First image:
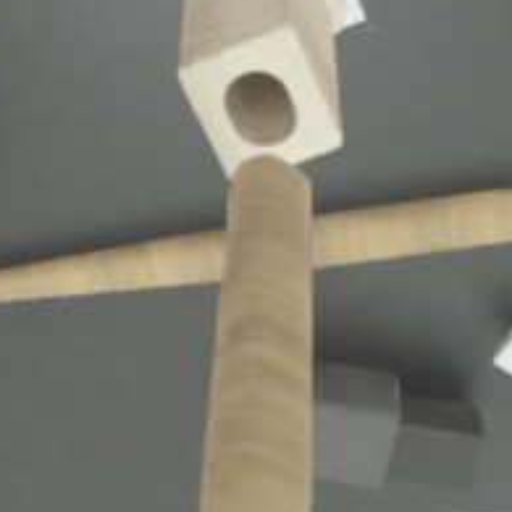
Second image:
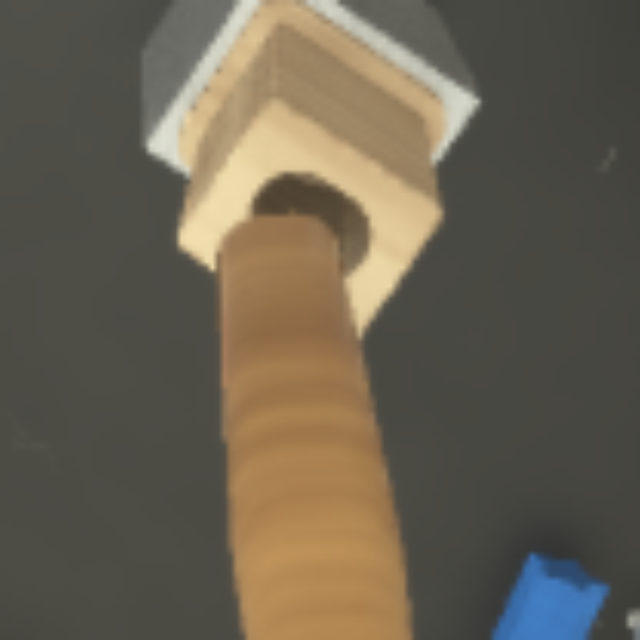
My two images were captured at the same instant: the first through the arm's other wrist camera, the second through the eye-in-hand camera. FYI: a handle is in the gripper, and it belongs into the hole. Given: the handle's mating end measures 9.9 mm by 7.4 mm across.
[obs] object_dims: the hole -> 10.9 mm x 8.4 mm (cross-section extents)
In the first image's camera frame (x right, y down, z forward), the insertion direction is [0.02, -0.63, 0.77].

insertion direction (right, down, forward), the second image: [-0.02, -0.38, 0.92]
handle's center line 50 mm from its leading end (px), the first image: (259, 421)
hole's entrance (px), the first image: (260, 109)

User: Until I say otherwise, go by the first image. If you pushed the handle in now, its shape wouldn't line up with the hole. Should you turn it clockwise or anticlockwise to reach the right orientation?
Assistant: Turn it clockwise.

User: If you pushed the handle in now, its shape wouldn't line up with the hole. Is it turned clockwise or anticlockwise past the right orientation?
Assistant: It's turned anticlockwise past it.

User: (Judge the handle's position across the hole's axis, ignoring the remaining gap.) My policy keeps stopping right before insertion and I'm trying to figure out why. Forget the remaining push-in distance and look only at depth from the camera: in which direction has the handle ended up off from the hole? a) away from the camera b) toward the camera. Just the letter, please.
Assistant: a
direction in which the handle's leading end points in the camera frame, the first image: [0.05, -0.59, 0.81]
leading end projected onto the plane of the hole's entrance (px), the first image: (271, 128)

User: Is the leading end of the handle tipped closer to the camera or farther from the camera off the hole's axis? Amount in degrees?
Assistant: farther, 4°

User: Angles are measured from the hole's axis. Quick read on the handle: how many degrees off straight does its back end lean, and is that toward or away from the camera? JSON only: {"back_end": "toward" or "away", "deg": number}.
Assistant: {"back_end": "toward", "deg": 4}

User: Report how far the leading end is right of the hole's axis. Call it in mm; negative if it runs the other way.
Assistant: 1.4

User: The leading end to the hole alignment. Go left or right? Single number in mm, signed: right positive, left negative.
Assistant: -1.4
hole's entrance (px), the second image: (309, 228)
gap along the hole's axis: 10.7 mm
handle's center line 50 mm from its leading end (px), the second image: (308, 482)
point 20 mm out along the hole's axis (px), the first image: (260, 194)
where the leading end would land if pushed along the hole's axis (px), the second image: (279, 211)
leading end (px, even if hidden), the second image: (276, 245)
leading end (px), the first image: (272, 172)
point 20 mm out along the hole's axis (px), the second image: (308, 294)

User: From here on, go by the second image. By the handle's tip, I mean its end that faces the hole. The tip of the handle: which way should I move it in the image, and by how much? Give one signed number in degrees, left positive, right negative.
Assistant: -3°
